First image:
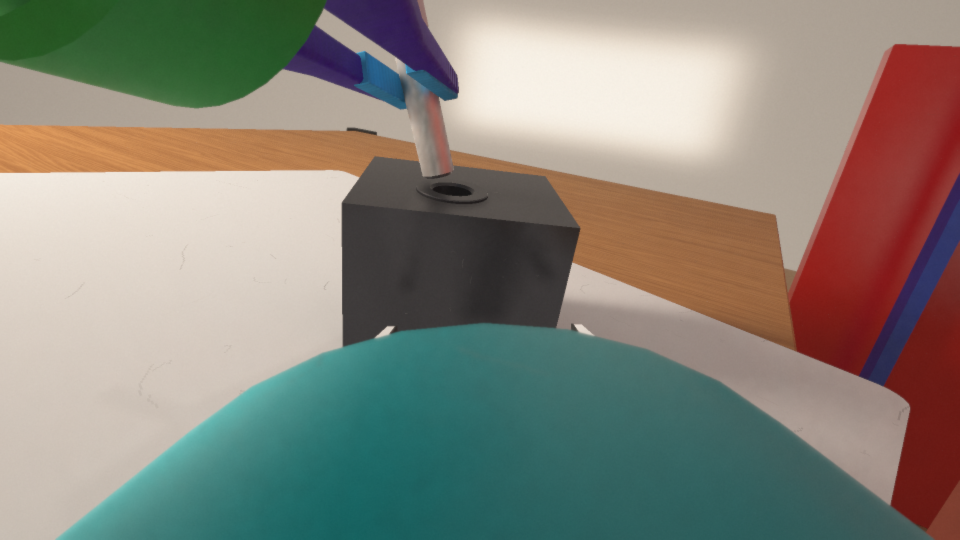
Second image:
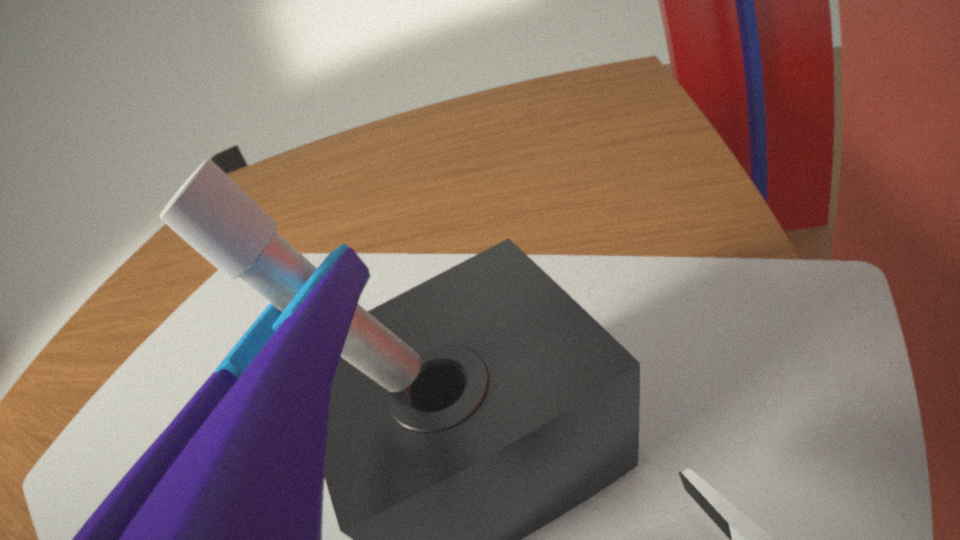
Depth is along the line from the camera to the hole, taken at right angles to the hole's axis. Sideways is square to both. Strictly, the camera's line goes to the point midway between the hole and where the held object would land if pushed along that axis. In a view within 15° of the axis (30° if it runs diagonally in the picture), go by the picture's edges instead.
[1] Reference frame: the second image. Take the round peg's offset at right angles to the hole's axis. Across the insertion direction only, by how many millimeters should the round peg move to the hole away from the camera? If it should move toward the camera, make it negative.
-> -6.9 mm

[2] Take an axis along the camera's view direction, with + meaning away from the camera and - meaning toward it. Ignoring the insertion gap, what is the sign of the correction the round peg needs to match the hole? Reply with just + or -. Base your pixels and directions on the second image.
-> -

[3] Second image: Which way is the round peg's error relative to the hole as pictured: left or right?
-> Left

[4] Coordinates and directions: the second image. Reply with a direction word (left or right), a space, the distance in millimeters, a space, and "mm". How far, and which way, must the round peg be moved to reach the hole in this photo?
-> right 6.2 mm

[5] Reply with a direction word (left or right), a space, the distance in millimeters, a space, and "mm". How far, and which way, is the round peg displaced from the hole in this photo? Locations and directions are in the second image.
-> left 6.2 mm

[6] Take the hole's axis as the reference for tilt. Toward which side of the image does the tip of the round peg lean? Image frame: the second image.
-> Right
